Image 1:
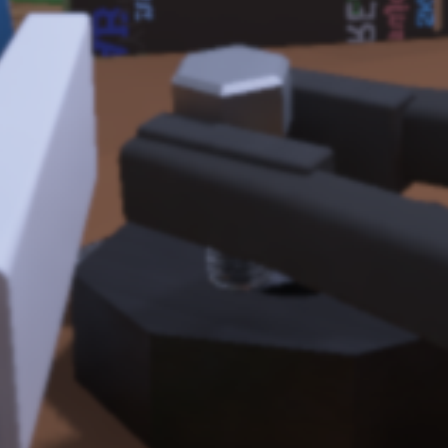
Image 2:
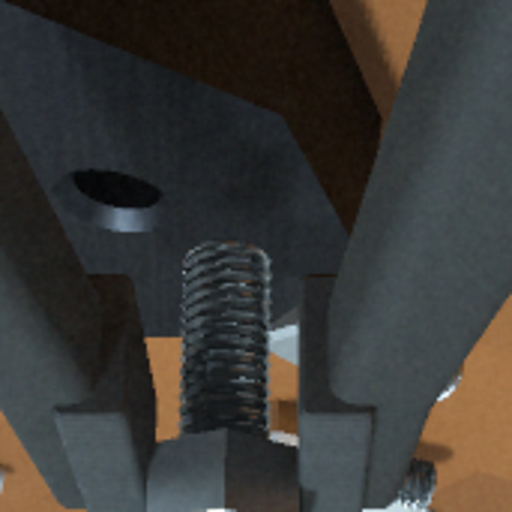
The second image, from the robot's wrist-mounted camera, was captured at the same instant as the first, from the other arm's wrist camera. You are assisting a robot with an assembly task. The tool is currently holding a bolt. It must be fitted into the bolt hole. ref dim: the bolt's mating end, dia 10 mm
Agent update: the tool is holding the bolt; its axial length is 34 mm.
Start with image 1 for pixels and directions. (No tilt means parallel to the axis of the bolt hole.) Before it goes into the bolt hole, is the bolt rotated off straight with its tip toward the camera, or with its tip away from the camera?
It's rotated with its tip away from the camera.

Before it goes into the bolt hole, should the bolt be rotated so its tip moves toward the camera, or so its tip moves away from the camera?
It should be rotated so its tip moves toward the camera.

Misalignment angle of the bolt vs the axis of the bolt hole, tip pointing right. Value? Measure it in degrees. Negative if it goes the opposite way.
+2

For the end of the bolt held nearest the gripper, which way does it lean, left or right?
left

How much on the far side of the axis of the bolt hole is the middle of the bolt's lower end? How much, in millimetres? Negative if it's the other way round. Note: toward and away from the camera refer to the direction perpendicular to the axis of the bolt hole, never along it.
-11.6

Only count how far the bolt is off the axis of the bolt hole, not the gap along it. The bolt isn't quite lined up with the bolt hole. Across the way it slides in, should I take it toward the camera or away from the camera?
away
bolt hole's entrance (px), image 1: (292, 281)
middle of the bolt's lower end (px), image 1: (241, 276)
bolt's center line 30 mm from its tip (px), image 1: (232, 91)
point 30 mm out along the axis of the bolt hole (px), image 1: (292, 97)
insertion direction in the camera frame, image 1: [0.00, 0.98, 0.22]
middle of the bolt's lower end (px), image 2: (227, 259)
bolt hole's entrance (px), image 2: (114, 202)
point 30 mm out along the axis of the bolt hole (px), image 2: (62, 448)
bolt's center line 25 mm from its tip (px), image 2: (223, 466)
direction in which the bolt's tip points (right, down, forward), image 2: [0.00, -0.92, 0.39]
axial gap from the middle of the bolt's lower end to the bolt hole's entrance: 5.2 mm
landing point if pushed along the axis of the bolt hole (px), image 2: (234, 218)
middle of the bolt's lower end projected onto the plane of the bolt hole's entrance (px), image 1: (241, 308)

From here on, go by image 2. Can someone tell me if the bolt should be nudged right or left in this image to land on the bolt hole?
It should be nudged left.

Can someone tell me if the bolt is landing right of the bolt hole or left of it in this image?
It's landing right of it.
